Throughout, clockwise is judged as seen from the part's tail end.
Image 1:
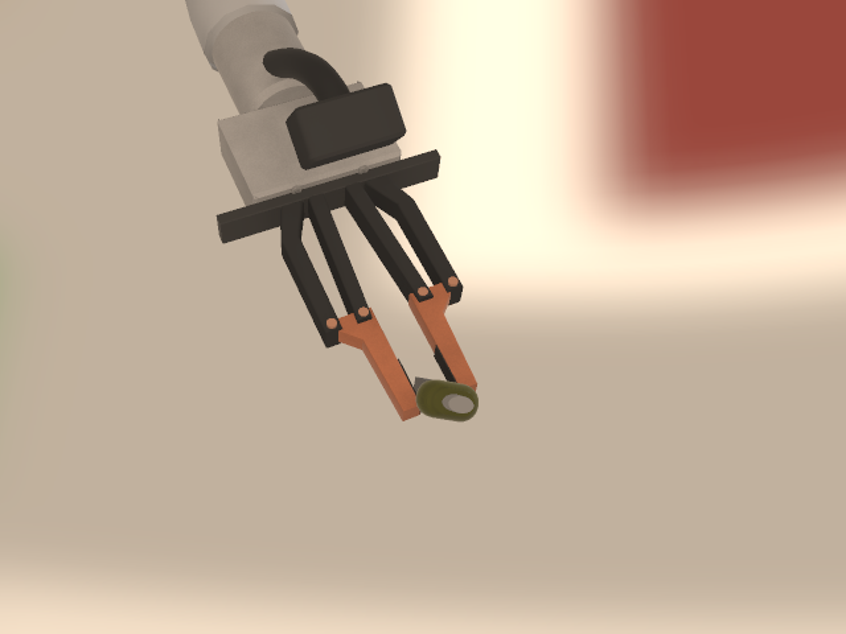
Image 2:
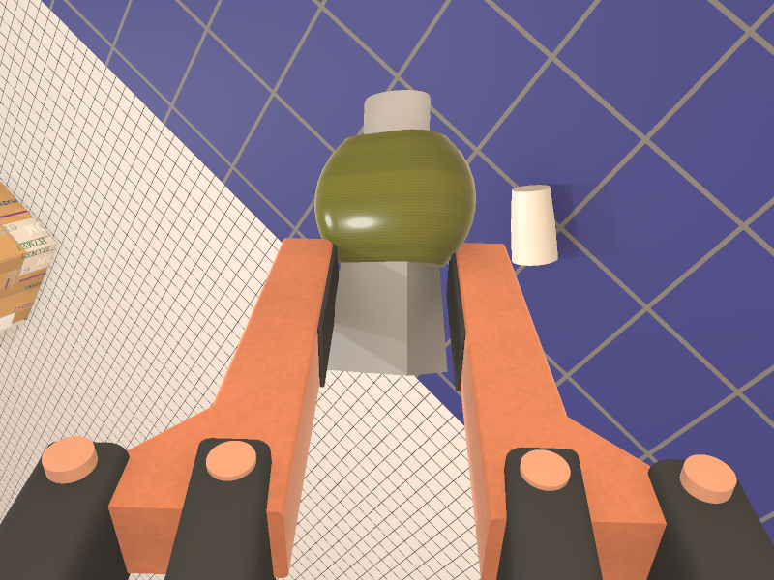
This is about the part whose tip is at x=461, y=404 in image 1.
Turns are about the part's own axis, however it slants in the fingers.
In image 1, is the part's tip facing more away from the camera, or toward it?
Toward
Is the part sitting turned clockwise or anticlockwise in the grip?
Anticlockwise
